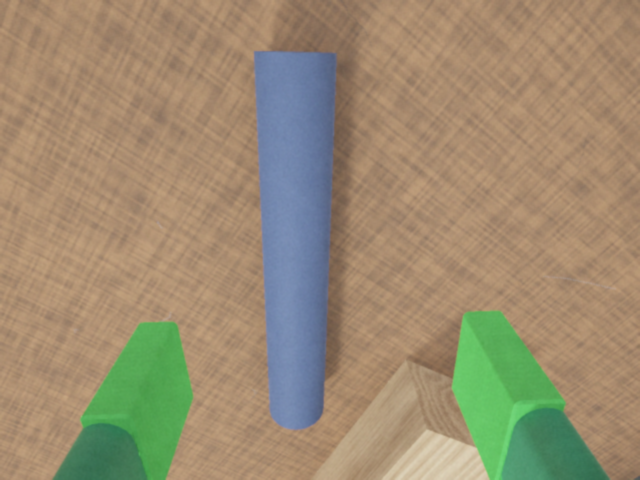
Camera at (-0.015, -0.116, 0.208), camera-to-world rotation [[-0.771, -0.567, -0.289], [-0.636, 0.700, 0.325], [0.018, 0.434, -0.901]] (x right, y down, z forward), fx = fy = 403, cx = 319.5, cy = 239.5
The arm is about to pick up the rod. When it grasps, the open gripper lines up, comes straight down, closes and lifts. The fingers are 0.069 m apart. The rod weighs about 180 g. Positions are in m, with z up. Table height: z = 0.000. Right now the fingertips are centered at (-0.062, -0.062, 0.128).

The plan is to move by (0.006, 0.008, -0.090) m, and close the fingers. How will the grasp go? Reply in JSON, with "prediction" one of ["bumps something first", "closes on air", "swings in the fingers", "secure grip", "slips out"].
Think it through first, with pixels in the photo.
Open fingertips: (220, 226) and (371, 222)
Their height above the table: 0.038 m
Way in: clear.
Between the pads: nothing. They close 0.003 m short of it.
Answer: {"prediction": "closes on air"}

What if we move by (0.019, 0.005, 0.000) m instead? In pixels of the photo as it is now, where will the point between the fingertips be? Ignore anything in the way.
(248, 332)

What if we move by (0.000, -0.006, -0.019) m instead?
(334, 299)

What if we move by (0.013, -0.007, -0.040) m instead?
(302, 240)

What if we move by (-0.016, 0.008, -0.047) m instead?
(337, 301)

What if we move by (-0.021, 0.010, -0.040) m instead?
(347, 325)

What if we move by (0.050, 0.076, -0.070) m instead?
(119, 296)

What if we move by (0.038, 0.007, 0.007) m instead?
(168, 317)
